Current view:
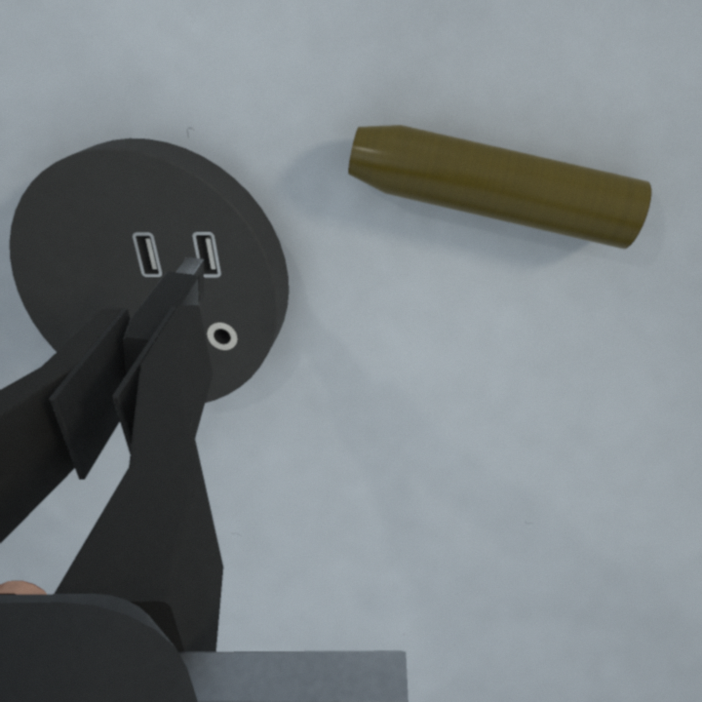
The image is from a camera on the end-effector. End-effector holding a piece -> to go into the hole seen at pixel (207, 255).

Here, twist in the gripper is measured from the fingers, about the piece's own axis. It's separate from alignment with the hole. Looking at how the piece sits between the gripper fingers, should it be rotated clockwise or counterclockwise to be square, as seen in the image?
Counterclockwise
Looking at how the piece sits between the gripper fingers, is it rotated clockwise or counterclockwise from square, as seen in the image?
Clockwise
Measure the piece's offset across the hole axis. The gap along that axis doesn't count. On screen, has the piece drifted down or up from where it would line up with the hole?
Up
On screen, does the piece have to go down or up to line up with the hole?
Down
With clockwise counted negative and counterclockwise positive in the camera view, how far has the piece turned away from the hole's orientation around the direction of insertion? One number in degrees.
-10°
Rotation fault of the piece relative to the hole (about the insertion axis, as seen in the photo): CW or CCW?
CW
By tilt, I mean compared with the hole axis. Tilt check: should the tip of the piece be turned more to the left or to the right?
right
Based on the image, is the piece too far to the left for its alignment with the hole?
No
